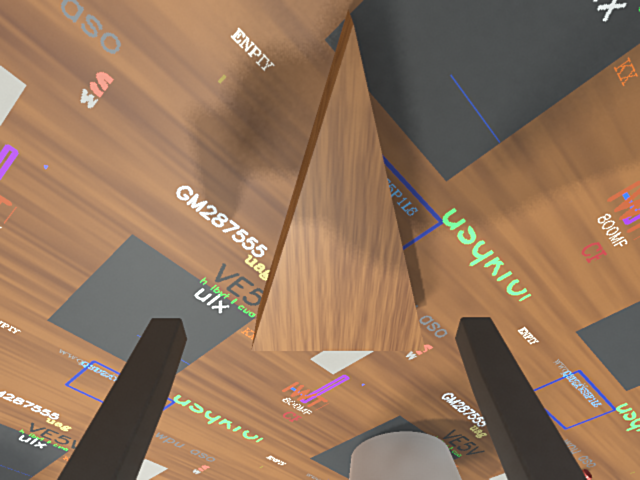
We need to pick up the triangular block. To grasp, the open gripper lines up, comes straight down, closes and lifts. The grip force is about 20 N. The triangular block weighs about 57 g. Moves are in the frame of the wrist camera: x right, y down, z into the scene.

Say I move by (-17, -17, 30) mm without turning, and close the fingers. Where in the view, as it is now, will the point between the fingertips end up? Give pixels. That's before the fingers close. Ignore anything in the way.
(274, 262)

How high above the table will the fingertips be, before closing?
17 mm

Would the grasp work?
No

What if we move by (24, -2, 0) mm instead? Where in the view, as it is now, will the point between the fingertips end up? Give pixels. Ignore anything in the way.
(405, 321)

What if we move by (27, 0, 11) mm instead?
(408, 321)

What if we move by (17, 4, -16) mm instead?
(387, 359)

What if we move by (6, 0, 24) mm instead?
(339, 314)
